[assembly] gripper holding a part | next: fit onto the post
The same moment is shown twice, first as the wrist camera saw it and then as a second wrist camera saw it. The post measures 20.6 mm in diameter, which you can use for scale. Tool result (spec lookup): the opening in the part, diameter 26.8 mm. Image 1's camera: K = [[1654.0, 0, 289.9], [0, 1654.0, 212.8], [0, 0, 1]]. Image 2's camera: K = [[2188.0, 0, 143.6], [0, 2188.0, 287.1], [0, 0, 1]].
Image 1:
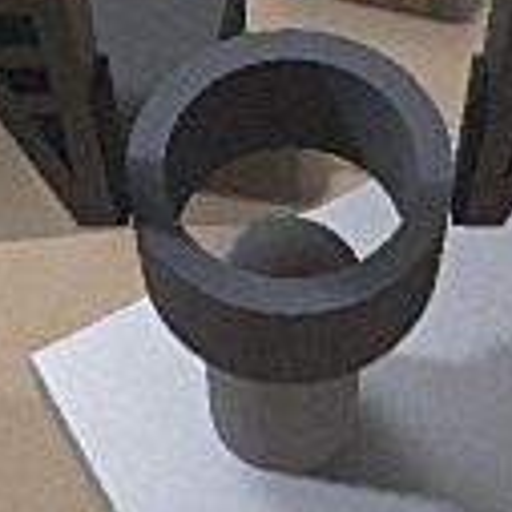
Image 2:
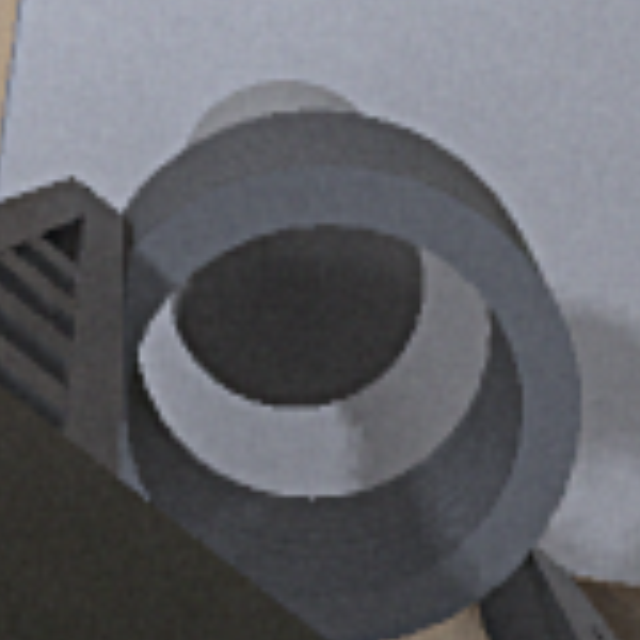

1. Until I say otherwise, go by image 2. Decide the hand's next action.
It's lined up and straight, so push it straight on.
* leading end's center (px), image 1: (290, 247)
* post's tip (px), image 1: (282, 289)
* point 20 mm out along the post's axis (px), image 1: (281, 210)
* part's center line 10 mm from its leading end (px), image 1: (290, 205)
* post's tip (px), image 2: (296, 287)
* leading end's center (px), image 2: (312, 332)
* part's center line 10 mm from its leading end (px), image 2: (318, 374)
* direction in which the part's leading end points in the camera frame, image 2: [0.03, -0.28, 0.96]
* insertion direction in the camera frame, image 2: [0.03, -0.27, 0.96]
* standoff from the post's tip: 10.7 mm
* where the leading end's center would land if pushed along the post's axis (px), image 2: (307, 293)
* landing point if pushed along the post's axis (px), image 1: (290, 288)
